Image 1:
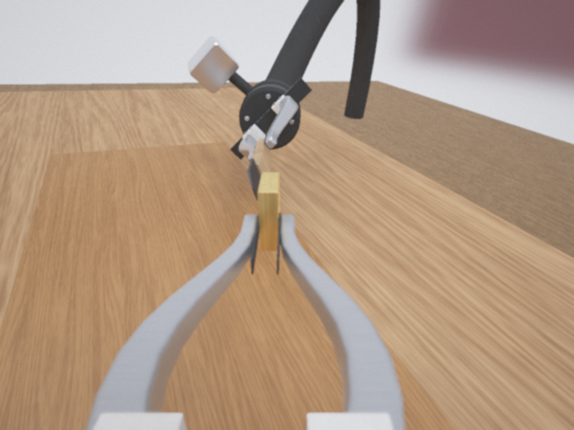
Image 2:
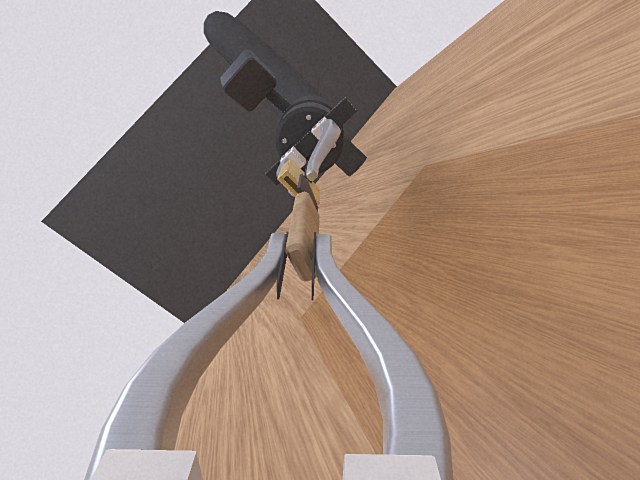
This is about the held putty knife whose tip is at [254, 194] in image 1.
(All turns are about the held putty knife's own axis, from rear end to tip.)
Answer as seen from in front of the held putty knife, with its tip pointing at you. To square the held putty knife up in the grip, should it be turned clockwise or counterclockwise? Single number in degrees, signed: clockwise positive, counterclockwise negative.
-24

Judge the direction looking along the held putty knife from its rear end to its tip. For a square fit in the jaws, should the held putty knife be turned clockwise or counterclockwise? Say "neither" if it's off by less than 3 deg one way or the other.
Clockwise

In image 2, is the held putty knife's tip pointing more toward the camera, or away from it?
Away
